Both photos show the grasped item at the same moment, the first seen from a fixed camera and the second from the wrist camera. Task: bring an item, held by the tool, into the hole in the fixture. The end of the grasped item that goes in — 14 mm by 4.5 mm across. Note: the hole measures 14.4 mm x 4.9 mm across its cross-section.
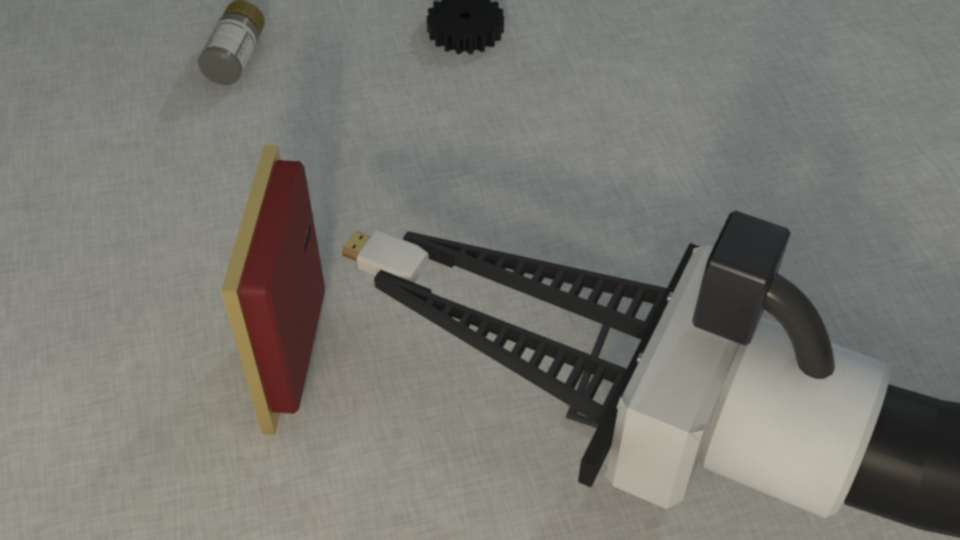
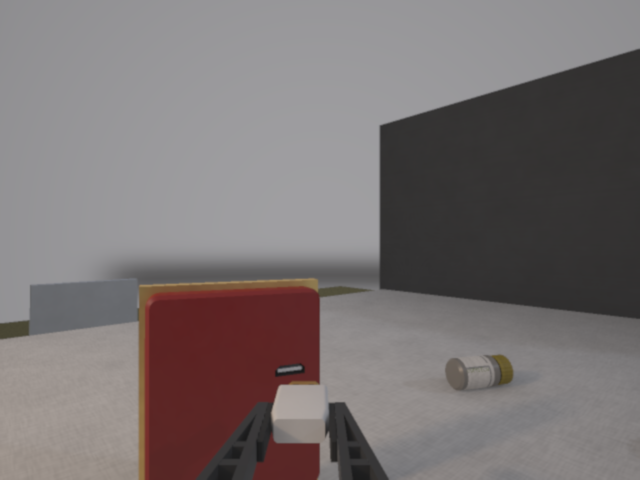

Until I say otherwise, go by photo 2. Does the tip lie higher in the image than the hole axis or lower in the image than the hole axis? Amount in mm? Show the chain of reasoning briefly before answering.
Tip at (304, 386), hole at (290, 369)
Gap along the axis ≈ 19.2 mm
Pushed straight in, it lands at (290, 372)
Its miss has a component of 2.2 px down in the image
Scale that way ≈ 2.18 px/mm
Offset = 2.2 / 2.18 = 1.0 mm
Final answer: lower, 1.0 mm

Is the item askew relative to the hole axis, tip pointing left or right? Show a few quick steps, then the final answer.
Tip at (304, 386)
30 mm back along its center line: (300, 421)
If it were straight, that would be at (333, 418)
The difference has a component of 31.1 px left
At about 2.83 px/mm, that's 31.1 / 2.83 = 11.0 mm
Its tail end leans asin(11.0 / 30) = 22° that way, so its tip points right
Final answer: right

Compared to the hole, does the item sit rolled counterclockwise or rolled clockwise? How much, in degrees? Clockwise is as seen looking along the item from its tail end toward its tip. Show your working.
Across its tip, its midline runs from (287, 386) to (321, 386)
Matched to the hole, that would run from (287, 386) to (321, 386)
So it's rolled about 0°
Final answer: 0 degrees
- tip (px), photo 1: (349, 242)
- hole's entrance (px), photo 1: (307, 237)
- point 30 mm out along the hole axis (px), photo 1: (373, 242)
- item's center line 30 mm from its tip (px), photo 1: (407, 264)
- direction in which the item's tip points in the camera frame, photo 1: [-0.90, -0.35, 0.28]
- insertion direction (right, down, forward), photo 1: [-1.00, -0.06, 0.06]
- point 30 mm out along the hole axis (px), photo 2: (313, 394)
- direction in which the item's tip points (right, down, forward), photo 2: [0.00, 0.00, 1.00]
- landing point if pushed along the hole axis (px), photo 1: (307, 239)

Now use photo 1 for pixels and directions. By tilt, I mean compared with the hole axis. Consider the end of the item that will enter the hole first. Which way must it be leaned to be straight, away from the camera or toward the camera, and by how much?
Toward the camera, 14°
